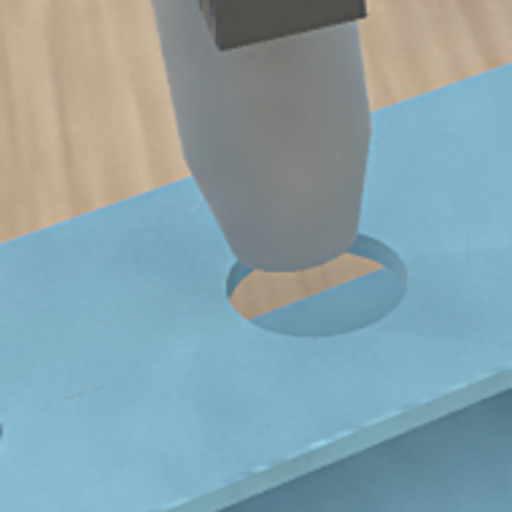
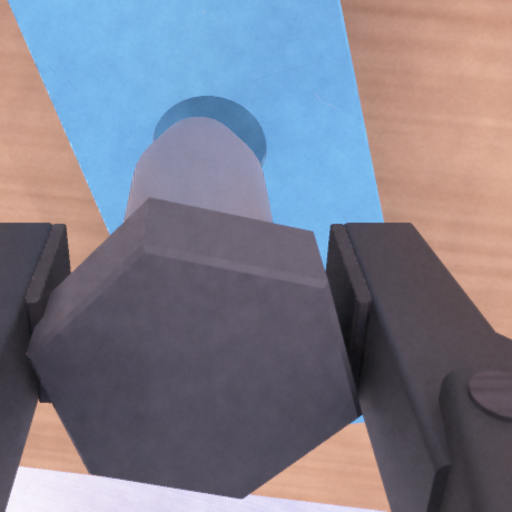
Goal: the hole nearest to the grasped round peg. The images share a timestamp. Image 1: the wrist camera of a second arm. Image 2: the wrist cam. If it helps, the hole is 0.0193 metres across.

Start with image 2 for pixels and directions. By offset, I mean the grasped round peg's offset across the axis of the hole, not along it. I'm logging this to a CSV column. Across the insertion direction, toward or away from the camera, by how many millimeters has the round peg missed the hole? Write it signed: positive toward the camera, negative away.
2

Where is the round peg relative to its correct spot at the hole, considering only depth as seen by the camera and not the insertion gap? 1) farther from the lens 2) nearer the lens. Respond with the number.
2

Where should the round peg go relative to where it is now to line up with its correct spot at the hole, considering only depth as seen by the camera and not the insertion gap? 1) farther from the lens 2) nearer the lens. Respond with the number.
1

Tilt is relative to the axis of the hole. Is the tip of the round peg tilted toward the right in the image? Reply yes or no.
no

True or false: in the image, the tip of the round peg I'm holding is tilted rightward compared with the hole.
False

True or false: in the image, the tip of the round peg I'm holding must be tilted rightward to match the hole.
True

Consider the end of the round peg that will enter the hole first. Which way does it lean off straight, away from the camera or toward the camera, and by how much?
Away from the camera, 5°

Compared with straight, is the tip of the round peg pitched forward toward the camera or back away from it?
The tip is pitched back away from the camera.

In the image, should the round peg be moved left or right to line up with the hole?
Right

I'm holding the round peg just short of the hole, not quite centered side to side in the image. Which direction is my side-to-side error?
Leftward.
